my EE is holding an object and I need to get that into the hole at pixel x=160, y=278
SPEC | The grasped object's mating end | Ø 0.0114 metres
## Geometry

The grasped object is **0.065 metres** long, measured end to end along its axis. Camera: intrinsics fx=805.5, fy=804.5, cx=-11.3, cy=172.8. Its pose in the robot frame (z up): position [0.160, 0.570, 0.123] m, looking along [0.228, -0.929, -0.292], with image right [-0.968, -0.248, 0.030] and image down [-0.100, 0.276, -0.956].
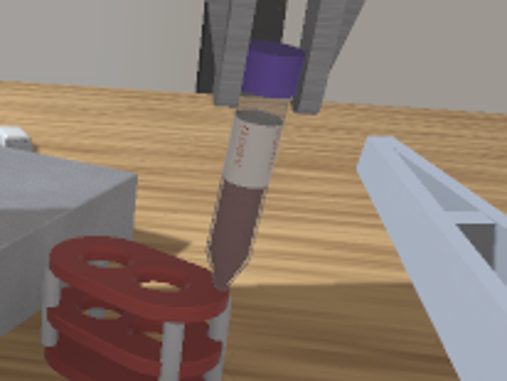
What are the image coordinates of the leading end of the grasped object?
(220, 288)

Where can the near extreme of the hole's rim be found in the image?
(158, 288)

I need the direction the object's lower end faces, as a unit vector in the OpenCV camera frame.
[-0.08, 0.91, 0.41]

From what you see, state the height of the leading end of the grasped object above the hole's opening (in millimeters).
1 mm

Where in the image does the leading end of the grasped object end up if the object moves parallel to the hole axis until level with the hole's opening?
(219, 290)

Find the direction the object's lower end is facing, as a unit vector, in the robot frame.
[0.08, -0.11, -0.99]

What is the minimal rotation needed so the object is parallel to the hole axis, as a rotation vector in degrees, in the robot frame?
[6, 4, 0]

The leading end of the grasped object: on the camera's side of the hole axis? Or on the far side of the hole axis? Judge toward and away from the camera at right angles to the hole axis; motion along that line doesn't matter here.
camera's side

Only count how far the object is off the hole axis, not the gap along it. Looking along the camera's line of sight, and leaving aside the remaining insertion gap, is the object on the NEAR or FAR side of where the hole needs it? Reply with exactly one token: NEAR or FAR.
NEAR

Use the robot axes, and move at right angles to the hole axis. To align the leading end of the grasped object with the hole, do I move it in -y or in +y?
-y

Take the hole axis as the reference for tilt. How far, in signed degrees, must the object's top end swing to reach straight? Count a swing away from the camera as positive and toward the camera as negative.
+6°

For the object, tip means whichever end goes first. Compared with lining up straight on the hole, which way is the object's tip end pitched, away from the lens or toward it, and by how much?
Away from the lens, 6°

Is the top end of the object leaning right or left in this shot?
Right.

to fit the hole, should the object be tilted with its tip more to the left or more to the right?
right

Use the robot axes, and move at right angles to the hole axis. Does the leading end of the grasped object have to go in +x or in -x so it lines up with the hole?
+x
